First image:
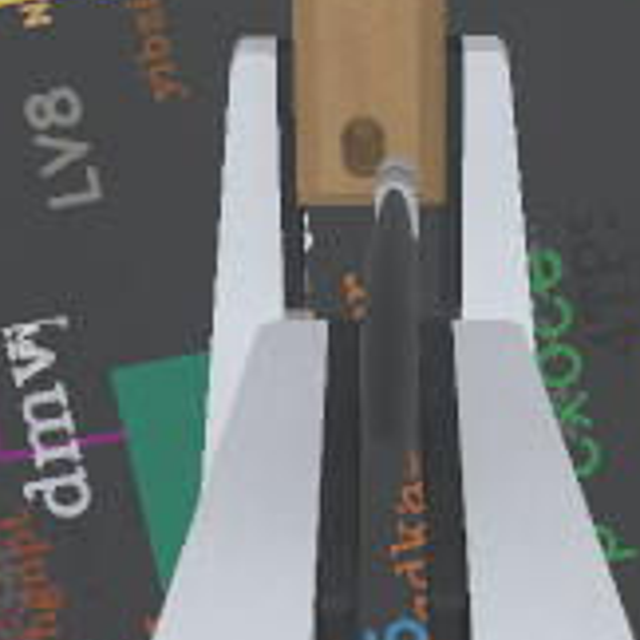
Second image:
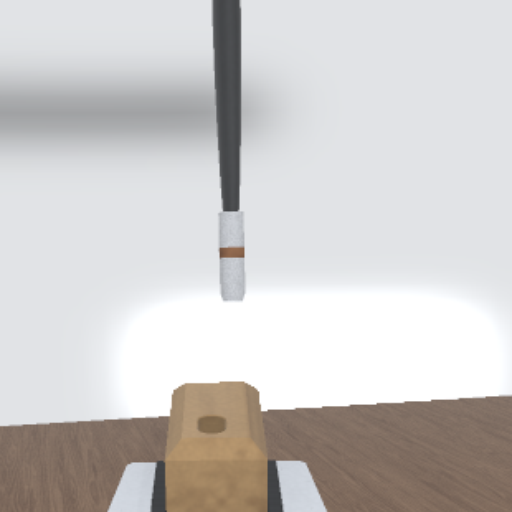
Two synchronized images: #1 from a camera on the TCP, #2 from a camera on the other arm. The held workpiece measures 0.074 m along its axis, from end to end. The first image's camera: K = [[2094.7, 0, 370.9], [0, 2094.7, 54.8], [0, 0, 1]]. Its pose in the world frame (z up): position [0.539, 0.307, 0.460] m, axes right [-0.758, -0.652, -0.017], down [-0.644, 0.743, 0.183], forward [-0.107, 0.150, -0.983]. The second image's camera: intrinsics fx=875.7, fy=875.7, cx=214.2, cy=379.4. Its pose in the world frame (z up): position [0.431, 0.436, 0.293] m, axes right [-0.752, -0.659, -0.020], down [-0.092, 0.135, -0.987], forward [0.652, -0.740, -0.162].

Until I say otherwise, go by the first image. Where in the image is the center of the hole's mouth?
[363, 148]
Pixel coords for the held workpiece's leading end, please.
[397, 185]
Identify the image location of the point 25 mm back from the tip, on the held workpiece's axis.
[394, 253]
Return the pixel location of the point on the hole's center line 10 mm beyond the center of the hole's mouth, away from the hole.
[362, 195]
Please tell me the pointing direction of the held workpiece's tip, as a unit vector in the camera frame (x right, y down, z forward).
[0.02, -0.14, 0.99]
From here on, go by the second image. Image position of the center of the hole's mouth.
[211, 423]
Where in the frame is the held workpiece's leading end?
[232, 301]
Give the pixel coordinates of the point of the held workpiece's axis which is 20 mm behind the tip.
[229, 156]
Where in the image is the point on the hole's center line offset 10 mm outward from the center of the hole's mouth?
[211, 358]
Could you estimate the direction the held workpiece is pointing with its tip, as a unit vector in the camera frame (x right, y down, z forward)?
[0.02, 0.99, 0.12]
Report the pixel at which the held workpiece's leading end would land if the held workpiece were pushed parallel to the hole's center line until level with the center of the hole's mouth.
[233, 411]
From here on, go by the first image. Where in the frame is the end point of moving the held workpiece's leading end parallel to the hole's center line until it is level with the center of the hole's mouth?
[396, 106]
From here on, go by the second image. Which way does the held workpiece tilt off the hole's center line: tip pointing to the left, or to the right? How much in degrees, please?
right, 1°
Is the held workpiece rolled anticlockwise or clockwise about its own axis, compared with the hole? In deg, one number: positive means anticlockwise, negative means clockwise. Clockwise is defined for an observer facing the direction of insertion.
7
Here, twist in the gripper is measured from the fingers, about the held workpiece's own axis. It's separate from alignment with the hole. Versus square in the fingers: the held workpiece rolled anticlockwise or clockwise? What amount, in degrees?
anticlockwise, 7°
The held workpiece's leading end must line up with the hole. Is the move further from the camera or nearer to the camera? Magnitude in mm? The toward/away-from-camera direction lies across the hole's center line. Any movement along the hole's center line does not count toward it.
nearer, 4 mm
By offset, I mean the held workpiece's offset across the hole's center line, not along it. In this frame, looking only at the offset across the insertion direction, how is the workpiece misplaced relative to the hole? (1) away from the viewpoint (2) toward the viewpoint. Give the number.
1
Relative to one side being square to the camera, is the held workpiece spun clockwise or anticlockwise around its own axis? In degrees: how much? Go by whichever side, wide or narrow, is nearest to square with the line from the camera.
anticlockwise, 8°
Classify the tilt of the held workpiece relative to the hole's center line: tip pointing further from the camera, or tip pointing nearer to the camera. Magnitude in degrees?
nearer, 14°
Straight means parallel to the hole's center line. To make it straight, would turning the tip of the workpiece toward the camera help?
No
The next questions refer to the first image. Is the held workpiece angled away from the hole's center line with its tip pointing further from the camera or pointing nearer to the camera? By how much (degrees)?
further, 14°
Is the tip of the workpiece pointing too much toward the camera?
No
